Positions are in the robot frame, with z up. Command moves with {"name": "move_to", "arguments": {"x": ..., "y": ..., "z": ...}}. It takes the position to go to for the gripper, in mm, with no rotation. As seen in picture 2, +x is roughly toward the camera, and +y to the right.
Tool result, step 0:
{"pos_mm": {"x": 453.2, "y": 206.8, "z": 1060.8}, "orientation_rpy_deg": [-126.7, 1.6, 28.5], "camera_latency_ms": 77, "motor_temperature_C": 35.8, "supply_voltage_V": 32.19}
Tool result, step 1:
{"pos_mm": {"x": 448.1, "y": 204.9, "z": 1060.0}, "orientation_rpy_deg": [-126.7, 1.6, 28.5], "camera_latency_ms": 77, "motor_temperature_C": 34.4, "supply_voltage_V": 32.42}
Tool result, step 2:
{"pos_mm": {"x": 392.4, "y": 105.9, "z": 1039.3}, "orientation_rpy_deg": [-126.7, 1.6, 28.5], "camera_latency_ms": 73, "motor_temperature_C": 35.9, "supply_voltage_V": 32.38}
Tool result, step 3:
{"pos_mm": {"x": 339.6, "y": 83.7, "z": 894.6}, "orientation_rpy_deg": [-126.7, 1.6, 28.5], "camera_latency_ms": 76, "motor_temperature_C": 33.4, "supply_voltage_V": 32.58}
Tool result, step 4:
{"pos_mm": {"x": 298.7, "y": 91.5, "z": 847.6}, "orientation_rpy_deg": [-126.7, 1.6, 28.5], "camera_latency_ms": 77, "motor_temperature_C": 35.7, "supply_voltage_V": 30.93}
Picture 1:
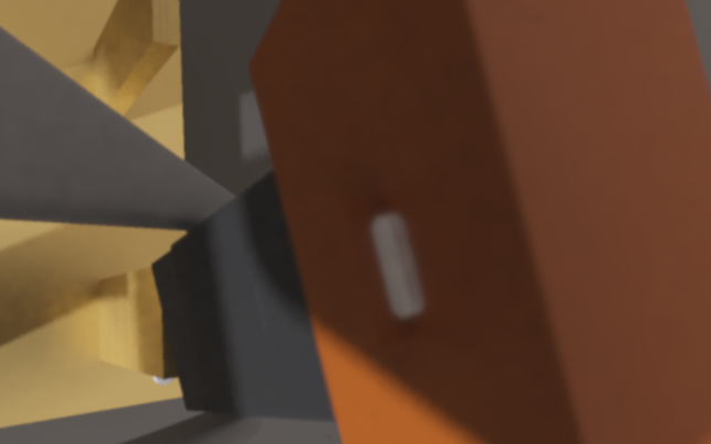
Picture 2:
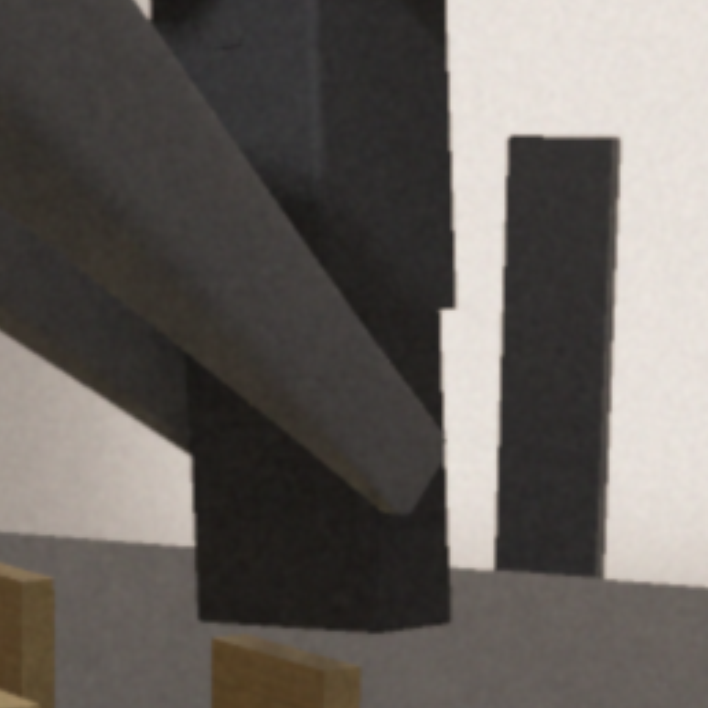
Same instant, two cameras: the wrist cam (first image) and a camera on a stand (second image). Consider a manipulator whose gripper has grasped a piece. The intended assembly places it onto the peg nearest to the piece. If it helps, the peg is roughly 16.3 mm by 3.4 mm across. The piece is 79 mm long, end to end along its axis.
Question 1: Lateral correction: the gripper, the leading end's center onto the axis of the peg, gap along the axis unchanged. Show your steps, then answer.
Now at {"x": 298.7, "y": 91.5, "z": 847.6}
Move by {"x": -0.1, "y": -3.0, "z": 0.0}
x: 298.7 - 0.1 = 298.6
y: 91.5 - 3.0 = 88.5
z: 847.6 + 0.0 = 847.6
So: {"name": "move_to", "arguments": {"x": 298.6, "y": 88.5, "z": 847.6}}

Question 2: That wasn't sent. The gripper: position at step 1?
{"x": 448.1, "y": 204.9, "z": 1060.0}
